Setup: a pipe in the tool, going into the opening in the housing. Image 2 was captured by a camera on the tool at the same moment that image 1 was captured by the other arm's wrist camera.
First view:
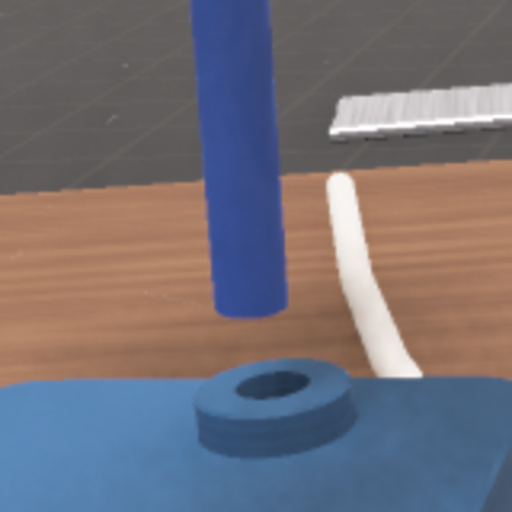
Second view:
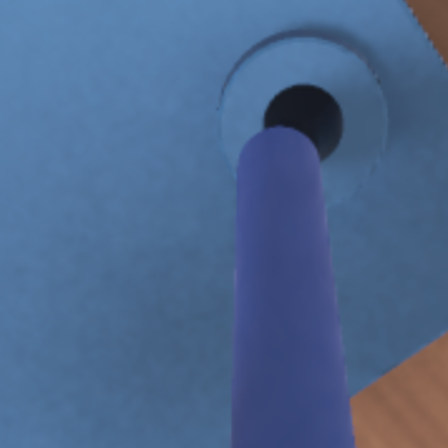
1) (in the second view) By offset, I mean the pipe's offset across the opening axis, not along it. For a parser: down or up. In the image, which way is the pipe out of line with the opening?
down

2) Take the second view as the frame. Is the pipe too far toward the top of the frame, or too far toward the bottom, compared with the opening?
Too far toward the bottom

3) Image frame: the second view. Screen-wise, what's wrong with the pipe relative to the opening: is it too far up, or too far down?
It's too far down on the screen.

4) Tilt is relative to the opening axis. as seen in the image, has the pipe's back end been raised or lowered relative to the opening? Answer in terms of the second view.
it's been lowered.

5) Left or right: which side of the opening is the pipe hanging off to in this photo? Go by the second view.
left

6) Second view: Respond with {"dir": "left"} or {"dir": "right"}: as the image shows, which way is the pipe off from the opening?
{"dir": "left"}

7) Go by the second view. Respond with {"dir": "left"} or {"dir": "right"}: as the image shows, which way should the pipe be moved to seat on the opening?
{"dir": "right"}
